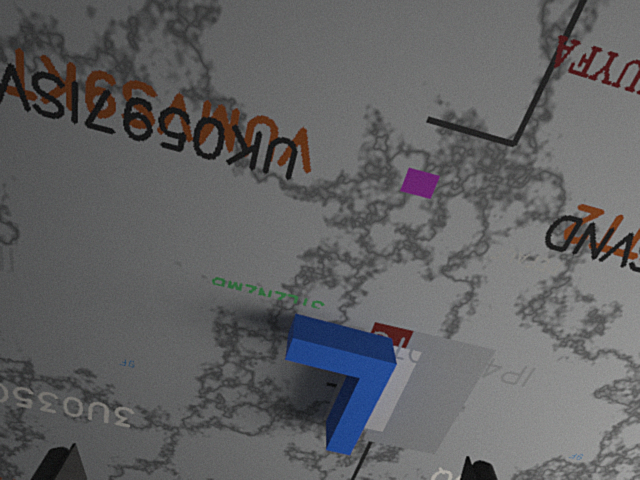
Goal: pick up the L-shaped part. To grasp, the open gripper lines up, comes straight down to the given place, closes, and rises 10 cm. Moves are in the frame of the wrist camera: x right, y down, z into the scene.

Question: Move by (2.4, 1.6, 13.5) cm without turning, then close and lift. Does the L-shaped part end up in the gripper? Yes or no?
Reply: Yes

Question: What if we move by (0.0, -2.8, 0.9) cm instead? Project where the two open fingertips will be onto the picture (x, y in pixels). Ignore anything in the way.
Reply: (99, 343) and (450, 354)

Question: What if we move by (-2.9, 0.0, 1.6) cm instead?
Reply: (10, 433) and (342, 444)

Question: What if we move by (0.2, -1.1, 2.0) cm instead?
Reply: (125, 391) and (448, 401)

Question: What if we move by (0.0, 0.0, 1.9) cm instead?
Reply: (116, 428) and (440, 439)
